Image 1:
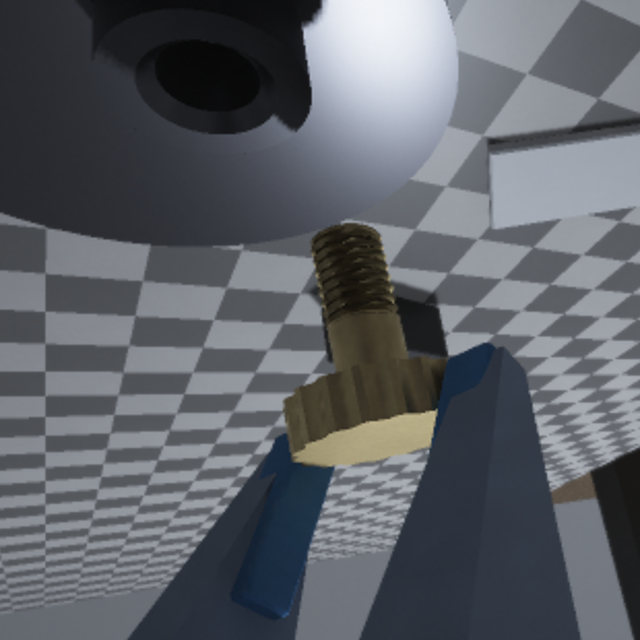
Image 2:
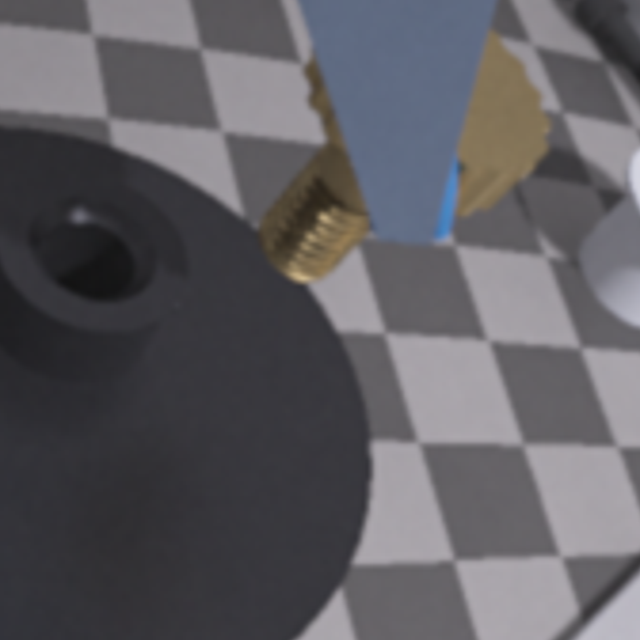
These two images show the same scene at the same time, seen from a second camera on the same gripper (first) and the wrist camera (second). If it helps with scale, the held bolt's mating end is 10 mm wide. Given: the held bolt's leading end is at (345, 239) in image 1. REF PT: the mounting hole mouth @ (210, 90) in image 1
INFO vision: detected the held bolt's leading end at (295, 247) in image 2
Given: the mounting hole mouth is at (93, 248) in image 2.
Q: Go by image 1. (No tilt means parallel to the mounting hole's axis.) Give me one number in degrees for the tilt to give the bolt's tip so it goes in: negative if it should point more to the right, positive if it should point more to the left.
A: -3°

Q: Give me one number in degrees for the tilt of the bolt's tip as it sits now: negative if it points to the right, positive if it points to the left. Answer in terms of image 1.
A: +3°

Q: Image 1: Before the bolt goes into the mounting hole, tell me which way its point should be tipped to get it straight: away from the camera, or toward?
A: Away

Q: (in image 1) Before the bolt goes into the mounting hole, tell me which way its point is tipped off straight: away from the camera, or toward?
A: Toward

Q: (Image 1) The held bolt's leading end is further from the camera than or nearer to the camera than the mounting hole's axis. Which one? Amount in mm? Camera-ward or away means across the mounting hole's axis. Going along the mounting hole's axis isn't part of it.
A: 14 mm further
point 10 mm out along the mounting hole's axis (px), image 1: (216, 156)
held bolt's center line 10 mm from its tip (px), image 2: (341, 194)
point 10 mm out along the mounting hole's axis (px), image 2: (121, 192)
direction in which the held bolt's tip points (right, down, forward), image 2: [-0.55, 0.38, 0.74]
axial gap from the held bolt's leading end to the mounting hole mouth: 13 mm
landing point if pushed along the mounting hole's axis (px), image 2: (247, 315)
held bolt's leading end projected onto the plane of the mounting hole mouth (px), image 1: (333, 163)
